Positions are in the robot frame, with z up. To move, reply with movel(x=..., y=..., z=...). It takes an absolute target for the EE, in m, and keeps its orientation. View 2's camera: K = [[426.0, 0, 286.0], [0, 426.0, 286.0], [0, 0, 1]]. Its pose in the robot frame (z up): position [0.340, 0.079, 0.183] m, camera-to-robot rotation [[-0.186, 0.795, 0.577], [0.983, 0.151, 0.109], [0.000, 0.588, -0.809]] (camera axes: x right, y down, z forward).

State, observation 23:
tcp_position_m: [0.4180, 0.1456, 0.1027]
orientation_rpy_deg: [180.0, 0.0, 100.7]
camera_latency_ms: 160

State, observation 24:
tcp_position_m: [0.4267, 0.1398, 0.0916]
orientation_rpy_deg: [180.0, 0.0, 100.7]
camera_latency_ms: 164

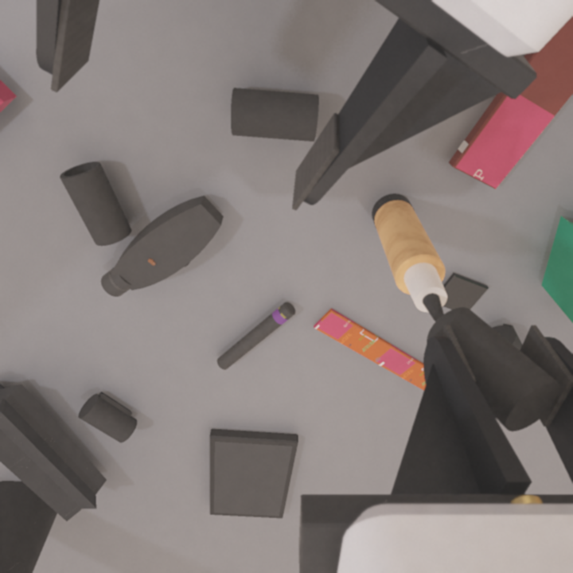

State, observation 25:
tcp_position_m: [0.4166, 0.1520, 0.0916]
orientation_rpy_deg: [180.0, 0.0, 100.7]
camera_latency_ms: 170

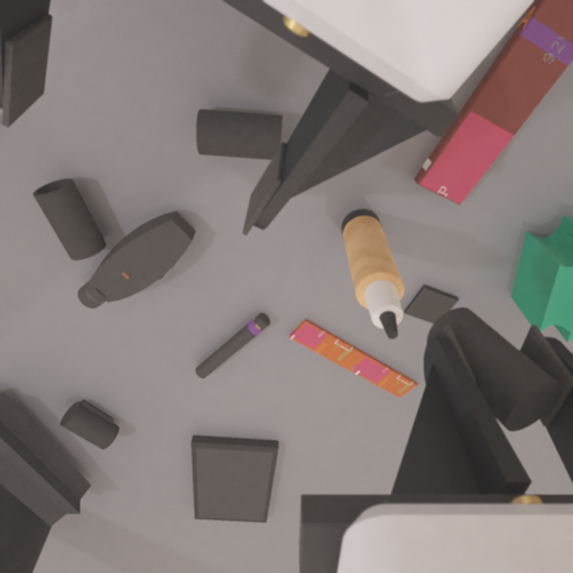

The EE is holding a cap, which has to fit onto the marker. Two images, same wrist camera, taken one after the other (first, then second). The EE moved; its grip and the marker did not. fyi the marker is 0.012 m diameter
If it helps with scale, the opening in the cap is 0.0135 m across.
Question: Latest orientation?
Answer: [180.0, 0.0, 100.7]

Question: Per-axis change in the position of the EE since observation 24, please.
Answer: [-0.0101, 0.0122, 0.0000]

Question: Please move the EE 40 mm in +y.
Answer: movel(x=0.4166, y=0.1920, z=0.0916)
